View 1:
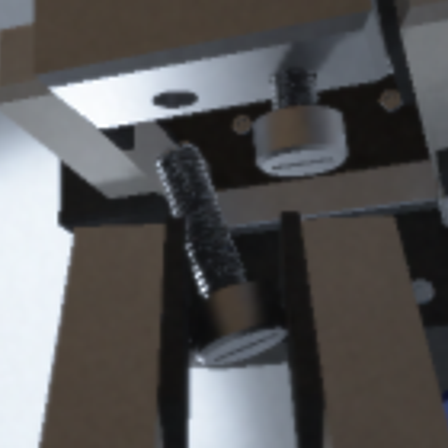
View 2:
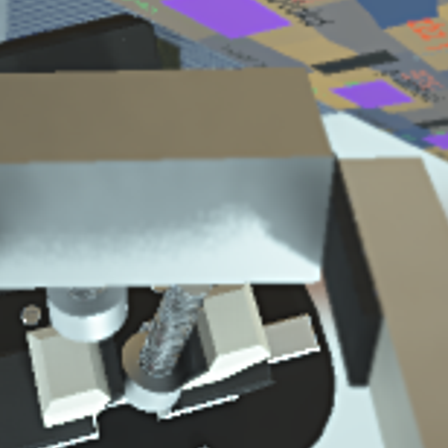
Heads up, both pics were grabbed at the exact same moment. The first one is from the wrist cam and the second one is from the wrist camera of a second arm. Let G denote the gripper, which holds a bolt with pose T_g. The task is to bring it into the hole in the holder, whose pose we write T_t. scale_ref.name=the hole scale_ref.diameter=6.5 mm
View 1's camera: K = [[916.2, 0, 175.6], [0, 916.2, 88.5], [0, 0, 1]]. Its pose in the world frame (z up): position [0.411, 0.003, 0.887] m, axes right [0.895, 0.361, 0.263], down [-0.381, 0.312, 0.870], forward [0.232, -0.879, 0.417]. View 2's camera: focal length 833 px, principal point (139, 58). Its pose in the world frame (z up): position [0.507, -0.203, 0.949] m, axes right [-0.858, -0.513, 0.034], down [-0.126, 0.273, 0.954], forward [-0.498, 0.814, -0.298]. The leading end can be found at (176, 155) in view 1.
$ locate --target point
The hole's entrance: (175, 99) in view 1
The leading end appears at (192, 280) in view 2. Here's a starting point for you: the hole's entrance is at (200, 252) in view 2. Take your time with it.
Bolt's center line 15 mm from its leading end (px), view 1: (214, 262)
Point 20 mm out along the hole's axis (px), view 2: (198, 348)
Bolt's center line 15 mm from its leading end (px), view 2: (164, 342)
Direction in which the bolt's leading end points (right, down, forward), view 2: [0.26, -0.79, -0.55]
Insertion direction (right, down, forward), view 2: [-0.03, -0.85, -0.52]
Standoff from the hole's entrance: 9.2 mm
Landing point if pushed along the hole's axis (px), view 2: (193, 234)
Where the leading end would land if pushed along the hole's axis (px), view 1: (172, 89)
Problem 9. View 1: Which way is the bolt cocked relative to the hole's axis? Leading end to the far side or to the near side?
Far side
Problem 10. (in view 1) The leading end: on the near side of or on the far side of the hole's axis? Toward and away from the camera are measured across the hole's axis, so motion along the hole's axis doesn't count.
Near side
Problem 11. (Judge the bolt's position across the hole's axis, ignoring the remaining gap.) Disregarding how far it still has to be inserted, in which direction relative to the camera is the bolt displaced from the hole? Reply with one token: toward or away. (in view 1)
toward
